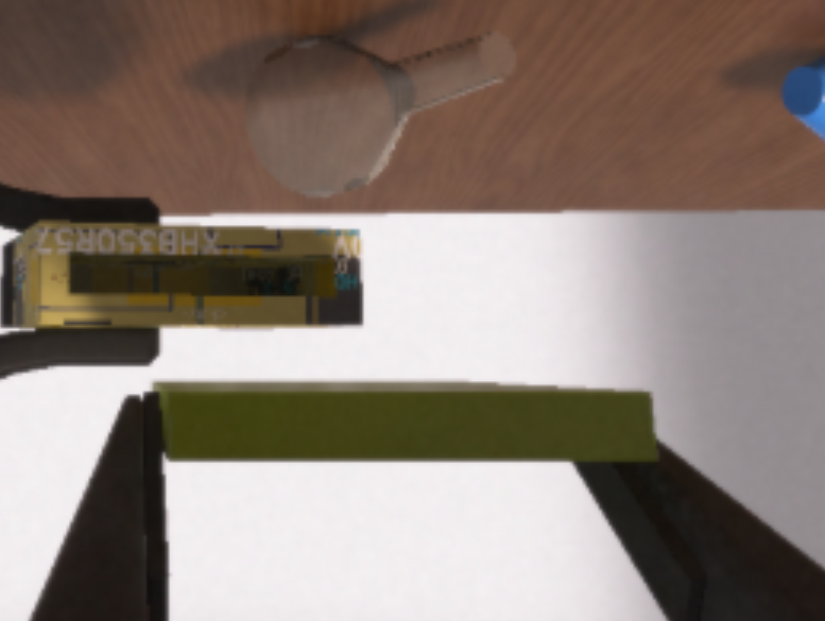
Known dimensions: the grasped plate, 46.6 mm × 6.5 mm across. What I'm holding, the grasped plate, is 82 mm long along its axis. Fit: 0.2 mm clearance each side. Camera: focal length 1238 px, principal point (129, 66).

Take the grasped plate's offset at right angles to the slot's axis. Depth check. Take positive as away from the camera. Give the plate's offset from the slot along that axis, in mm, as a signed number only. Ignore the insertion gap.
+11.9
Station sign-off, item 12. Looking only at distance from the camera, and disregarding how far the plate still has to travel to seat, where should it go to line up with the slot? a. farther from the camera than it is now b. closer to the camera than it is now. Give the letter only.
b
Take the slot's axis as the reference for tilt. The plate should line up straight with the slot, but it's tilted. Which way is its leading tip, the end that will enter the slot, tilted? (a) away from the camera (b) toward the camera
a
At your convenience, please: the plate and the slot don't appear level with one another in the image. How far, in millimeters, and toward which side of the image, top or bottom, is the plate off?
Toward the bottom, 20.3 mm
